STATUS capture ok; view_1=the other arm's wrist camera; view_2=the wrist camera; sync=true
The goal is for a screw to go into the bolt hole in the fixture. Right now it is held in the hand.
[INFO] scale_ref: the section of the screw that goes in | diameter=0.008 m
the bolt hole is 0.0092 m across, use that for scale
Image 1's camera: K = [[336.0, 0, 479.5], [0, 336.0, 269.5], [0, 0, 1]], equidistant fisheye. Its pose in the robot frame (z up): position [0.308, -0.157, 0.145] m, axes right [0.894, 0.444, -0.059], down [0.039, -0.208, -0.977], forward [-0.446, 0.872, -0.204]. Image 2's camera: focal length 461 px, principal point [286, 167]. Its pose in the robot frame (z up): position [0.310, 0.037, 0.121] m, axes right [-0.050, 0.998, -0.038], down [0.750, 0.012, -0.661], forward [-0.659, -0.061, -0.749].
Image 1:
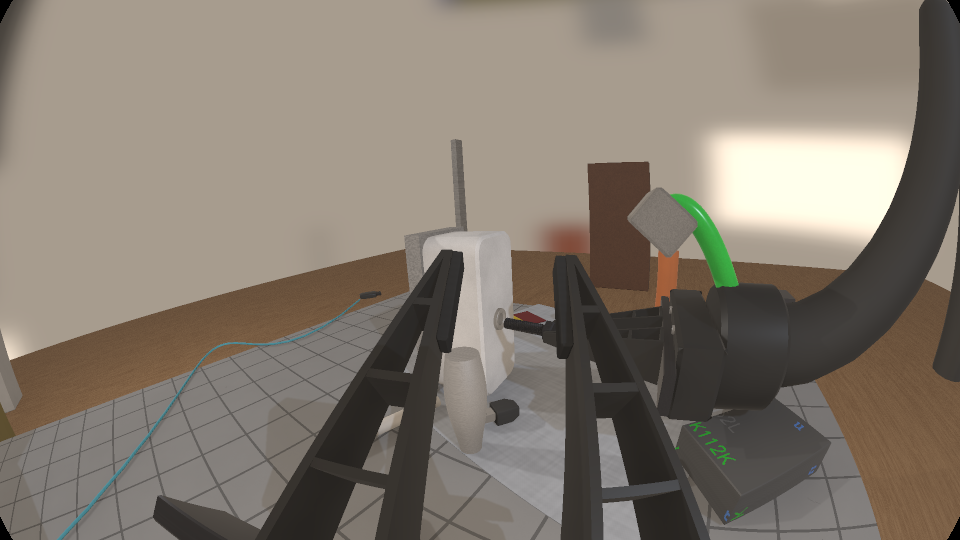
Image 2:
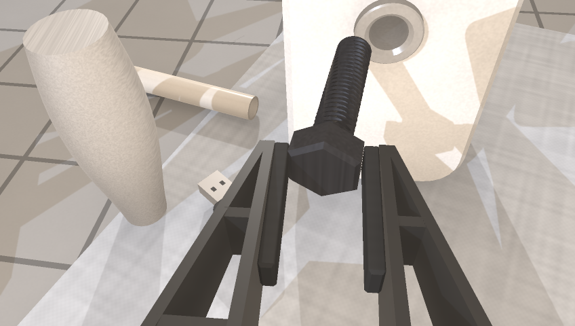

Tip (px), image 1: [506, 323]
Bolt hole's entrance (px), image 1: [501, 319]
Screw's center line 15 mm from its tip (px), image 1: [525, 326]
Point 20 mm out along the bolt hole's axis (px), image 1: [527, 322]
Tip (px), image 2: [354, 50]
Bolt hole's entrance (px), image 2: [388, 36]
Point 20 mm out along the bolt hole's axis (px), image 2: [394, 90]
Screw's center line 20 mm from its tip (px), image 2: [338, 109]
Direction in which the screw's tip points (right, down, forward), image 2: [0.24, -0.73, 0.63]
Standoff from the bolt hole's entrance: 0.75 cm
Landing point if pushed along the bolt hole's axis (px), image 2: [353, 31]
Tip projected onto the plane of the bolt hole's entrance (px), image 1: [496, 321]
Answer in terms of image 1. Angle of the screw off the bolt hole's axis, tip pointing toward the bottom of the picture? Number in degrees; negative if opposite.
-4
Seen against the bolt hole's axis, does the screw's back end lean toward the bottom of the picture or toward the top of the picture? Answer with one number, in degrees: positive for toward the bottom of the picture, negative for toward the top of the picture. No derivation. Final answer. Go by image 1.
4
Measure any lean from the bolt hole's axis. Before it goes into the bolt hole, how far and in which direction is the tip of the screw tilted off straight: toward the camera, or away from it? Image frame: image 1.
8° away from the camera
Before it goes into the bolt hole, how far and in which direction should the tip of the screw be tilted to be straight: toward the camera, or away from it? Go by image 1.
8° toward the camera
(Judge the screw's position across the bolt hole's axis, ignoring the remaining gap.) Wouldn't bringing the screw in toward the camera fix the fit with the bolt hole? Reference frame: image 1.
No
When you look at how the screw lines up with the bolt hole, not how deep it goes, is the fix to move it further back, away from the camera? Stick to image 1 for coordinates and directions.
Yes
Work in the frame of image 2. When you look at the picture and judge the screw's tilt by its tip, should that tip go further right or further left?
The tip should go further left.
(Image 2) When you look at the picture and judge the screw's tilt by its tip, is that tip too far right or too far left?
The tip is too far right.
